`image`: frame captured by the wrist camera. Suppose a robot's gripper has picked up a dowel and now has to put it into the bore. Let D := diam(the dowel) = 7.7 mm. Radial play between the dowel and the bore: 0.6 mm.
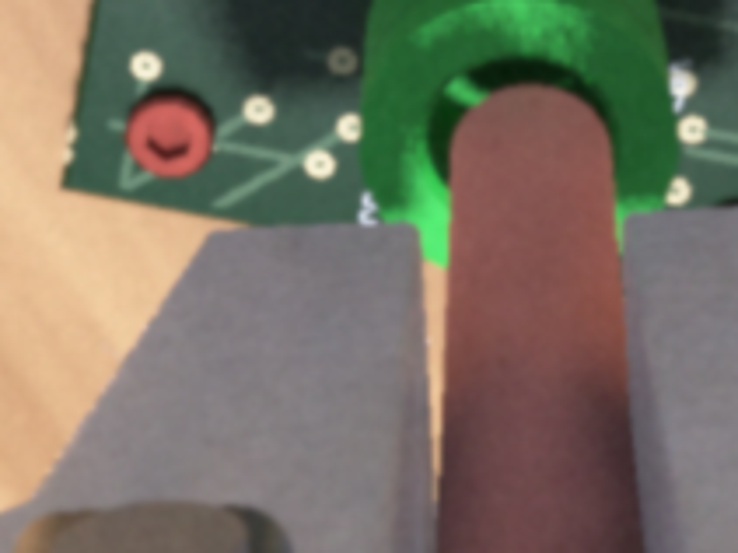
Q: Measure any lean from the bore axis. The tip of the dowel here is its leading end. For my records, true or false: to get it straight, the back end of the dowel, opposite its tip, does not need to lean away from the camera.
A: True

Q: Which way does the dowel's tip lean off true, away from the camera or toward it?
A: Toward
